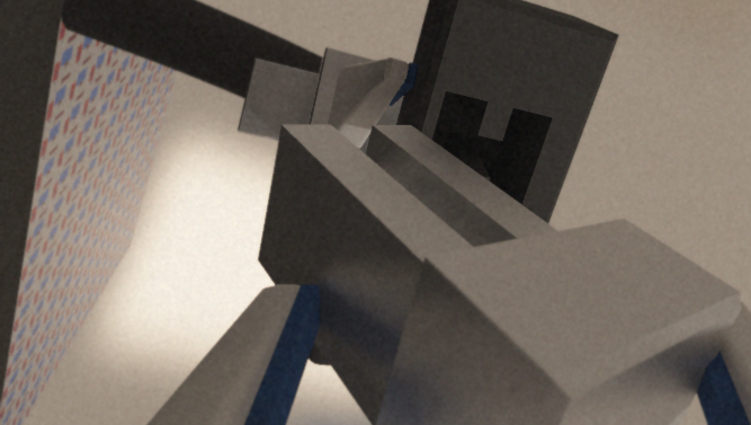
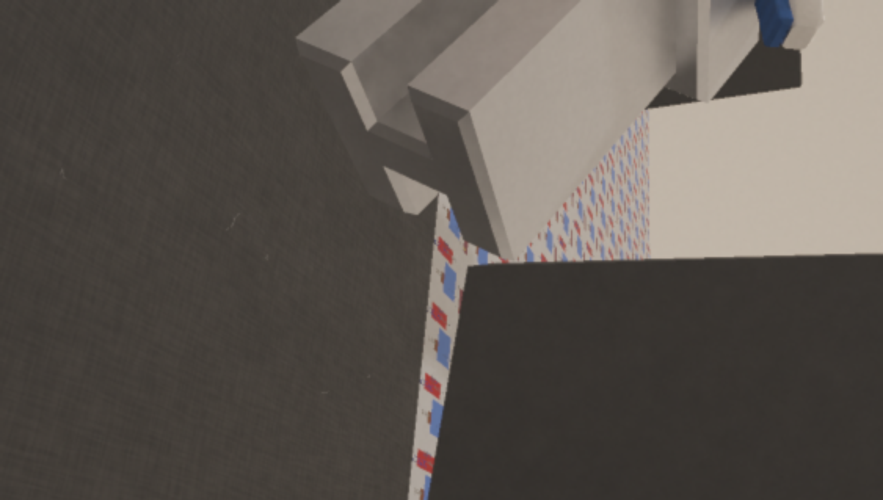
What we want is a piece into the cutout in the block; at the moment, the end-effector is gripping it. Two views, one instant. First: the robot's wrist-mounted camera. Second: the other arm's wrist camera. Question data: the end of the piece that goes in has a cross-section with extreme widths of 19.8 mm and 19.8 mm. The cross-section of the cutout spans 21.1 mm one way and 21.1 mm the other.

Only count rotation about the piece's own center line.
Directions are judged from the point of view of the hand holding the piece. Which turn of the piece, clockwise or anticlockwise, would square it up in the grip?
Anticlockwise
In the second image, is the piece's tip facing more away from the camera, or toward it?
Toward
